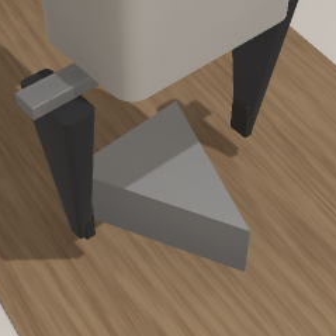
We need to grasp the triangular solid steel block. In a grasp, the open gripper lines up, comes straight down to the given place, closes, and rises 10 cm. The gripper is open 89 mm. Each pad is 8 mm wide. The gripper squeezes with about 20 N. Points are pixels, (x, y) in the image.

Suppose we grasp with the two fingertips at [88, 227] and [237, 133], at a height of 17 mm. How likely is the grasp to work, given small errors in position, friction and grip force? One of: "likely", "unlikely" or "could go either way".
likely
